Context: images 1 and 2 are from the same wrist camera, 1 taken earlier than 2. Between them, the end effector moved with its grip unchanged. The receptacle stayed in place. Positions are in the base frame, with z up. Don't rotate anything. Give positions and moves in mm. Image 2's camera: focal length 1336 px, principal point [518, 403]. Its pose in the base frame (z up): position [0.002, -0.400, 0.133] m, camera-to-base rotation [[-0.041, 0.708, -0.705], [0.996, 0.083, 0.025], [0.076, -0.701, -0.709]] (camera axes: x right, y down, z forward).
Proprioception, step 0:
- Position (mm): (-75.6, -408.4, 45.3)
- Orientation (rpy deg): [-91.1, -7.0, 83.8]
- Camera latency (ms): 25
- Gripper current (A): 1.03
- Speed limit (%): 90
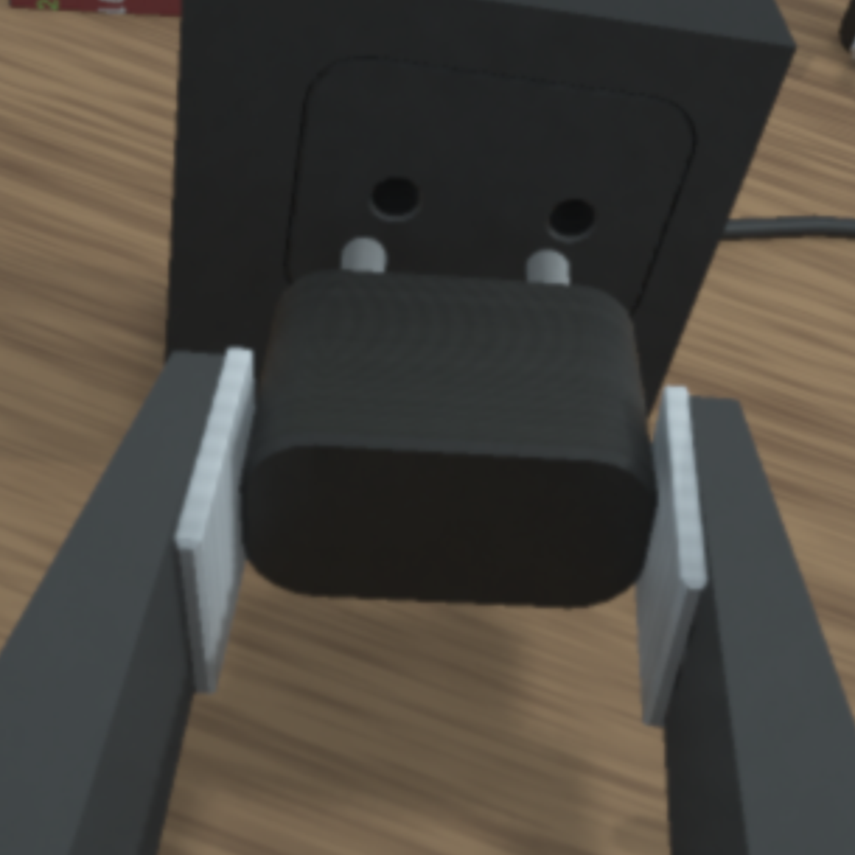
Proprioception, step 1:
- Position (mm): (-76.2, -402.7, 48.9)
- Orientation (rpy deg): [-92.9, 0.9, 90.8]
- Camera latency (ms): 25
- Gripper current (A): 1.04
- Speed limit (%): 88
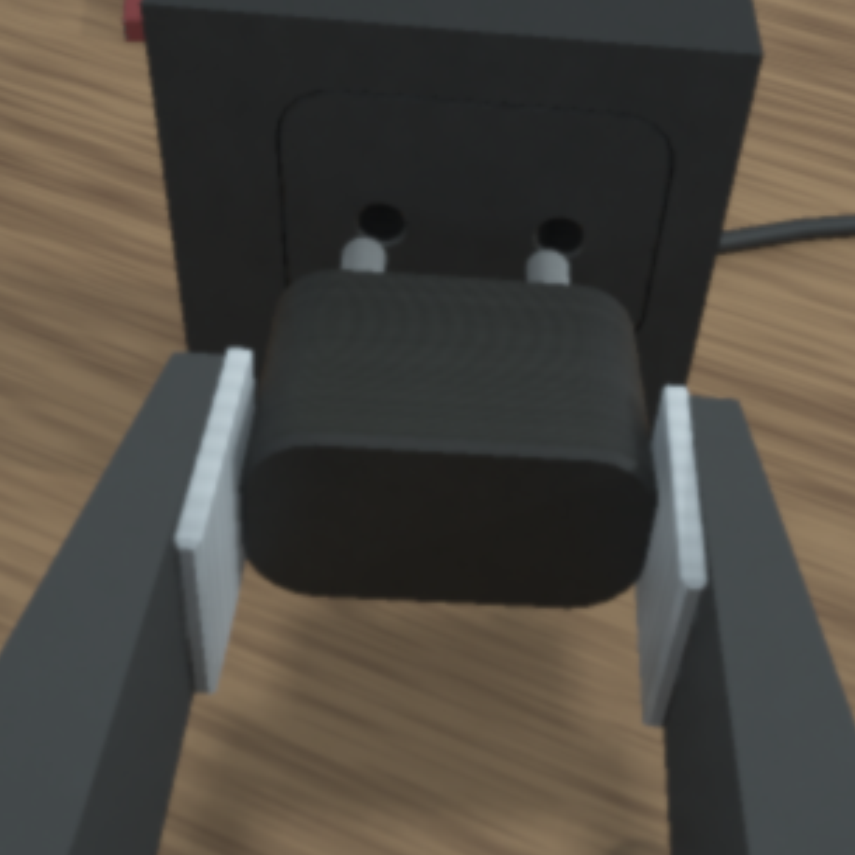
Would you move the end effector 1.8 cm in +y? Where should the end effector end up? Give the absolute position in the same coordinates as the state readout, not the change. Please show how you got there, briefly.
Now at (-76.2, -402.7, 48.9)
Move by (0.0, 18.0, 0.0)
x: -76.2 + 0.0 = -76.2
y: -402.7 + 18.0 = -384.7
z: 48.9 + 0.0 = 48.9
So: (-76.2, -384.7, 48.9)
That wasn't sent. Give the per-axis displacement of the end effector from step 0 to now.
(-0.6, 5.7, 3.6)
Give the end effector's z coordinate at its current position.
48.9
